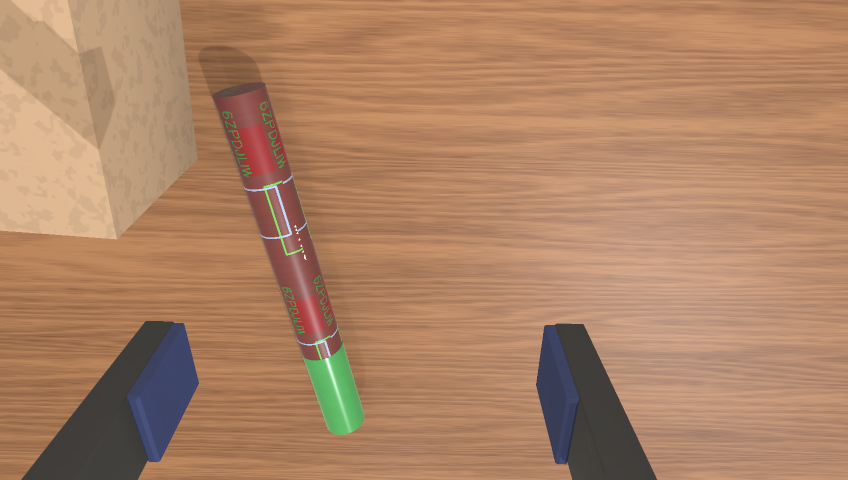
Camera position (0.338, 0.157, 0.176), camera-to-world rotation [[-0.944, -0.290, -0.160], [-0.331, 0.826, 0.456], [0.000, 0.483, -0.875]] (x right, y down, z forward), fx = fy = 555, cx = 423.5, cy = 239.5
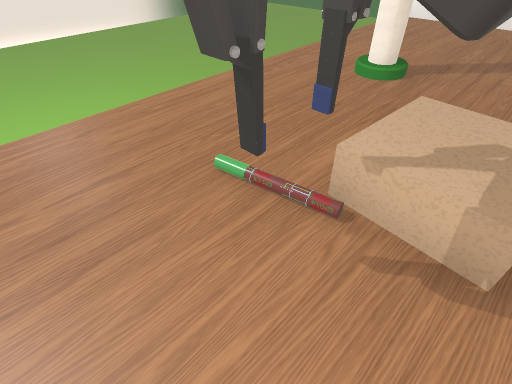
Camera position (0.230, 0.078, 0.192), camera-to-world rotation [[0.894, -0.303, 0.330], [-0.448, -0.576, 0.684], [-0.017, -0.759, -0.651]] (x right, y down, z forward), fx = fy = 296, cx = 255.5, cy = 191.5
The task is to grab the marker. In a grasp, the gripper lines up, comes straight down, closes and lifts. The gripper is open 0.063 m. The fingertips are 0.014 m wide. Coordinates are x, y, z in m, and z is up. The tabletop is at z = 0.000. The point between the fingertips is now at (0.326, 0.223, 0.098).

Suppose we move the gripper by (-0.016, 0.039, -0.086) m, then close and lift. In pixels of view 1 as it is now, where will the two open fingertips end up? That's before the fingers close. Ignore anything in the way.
(311, 285) and (489, 286)

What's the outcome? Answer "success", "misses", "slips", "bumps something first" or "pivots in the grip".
bumps something first

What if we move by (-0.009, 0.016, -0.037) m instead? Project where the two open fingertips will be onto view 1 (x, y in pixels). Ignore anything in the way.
(273, 313) and (519, 315)

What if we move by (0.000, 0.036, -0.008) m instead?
(183, 445) and (464, 446)

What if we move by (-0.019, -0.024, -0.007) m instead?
(336, 257) and (688, 259)
